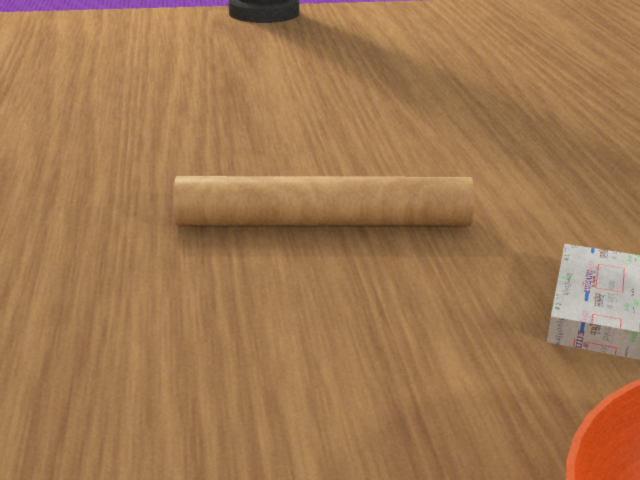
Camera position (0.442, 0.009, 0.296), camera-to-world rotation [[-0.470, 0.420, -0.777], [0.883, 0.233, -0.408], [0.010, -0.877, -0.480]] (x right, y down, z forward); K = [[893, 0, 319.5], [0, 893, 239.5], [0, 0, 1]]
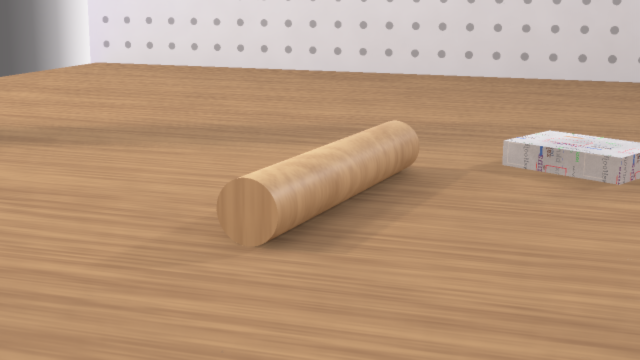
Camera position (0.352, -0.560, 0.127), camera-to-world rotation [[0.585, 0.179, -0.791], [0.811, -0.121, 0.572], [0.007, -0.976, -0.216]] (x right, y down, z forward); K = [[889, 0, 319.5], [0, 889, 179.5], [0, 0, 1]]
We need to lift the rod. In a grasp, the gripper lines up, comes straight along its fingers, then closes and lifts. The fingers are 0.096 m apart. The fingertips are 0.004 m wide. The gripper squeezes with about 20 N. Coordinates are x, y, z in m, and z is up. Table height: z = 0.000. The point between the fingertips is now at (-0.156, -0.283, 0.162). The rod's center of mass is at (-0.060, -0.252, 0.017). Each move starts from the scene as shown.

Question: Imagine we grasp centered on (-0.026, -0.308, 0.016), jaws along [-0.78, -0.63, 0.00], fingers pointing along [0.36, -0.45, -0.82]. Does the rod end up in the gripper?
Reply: Yes.

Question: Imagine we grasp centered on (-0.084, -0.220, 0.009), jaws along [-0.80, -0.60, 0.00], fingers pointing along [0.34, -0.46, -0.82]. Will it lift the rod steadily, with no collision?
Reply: Yes.

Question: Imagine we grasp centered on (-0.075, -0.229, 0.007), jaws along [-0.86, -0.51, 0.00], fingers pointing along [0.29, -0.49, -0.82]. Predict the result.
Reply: It's held firmly, and lifts cleanly.

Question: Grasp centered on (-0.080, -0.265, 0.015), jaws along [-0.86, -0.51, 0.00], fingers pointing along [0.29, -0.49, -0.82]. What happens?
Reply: It's held firmly, and lifts cleanly.

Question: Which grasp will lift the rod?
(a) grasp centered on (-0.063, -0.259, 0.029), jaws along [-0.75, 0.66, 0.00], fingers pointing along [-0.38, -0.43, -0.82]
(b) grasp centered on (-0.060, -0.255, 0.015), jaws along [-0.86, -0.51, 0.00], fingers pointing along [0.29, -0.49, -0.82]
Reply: (b)

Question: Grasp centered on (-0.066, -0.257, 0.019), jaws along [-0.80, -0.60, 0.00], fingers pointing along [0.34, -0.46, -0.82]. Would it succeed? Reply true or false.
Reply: true
